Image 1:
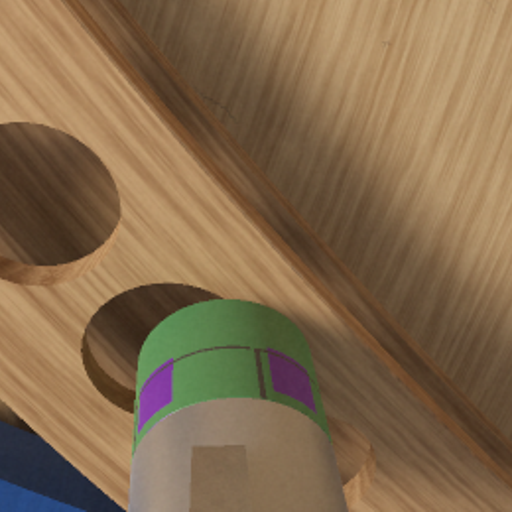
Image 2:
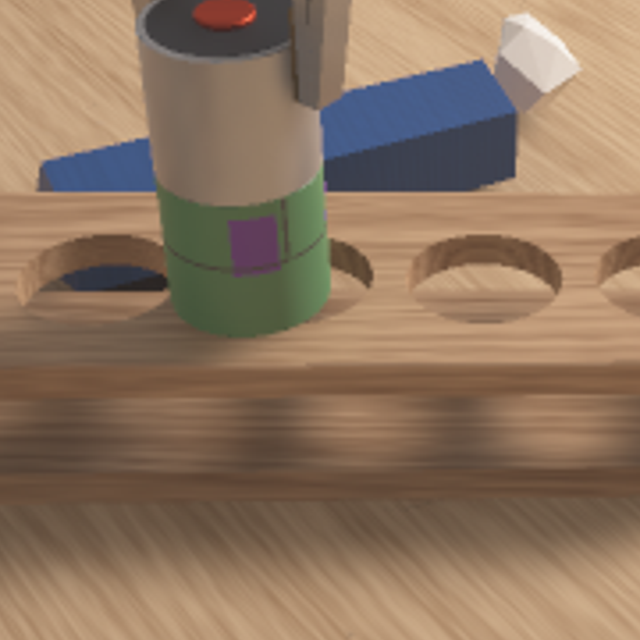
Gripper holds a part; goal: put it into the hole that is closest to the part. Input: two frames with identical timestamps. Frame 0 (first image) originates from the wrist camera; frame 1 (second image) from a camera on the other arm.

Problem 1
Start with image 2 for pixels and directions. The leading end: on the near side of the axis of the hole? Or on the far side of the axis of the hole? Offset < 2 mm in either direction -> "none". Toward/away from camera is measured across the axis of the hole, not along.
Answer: near side
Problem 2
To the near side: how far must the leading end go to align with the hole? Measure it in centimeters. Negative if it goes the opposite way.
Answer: -0.47
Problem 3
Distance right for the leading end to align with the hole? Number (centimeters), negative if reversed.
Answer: 0.70
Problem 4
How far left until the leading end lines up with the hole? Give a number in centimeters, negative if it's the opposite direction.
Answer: -0.70
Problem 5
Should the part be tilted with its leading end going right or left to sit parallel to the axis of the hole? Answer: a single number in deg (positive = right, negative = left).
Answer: -1
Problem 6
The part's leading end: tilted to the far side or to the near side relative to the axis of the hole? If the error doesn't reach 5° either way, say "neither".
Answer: neither
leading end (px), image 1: (225, 368)
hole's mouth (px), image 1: (169, 355)
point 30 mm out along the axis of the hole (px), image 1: (162, 482)
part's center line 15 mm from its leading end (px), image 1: (229, 427)
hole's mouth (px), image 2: (293, 277)
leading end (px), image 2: (251, 290)
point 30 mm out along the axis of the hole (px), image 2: (283, 121)
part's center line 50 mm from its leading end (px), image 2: (225, 18)
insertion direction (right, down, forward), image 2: [-0.05, 0.83, 0.56]
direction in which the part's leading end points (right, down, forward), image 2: [-0.04, 0.82, 0.58]
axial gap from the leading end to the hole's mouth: 0.13 cm
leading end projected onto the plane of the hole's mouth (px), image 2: (252, 296)
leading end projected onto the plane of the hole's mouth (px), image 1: (224, 363)
